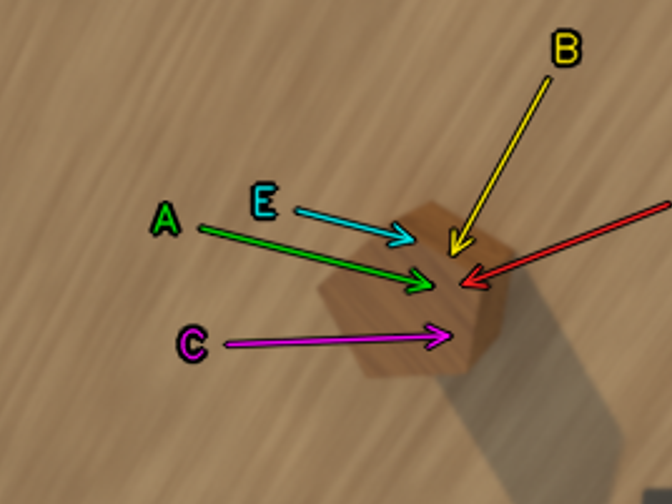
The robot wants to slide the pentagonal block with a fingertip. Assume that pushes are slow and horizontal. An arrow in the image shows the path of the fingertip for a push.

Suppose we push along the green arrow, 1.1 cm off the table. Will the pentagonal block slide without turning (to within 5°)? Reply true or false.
true
